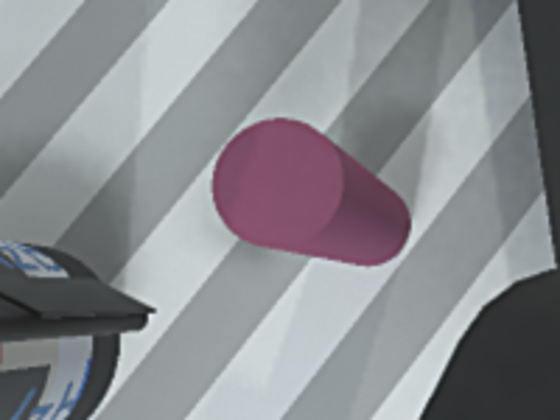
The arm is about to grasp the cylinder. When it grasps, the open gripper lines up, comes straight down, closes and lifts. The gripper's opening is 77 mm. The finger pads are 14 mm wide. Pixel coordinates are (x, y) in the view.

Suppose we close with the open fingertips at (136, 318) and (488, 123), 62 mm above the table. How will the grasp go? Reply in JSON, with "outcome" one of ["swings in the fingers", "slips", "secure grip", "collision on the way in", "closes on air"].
{"outcome": "secure grip"}
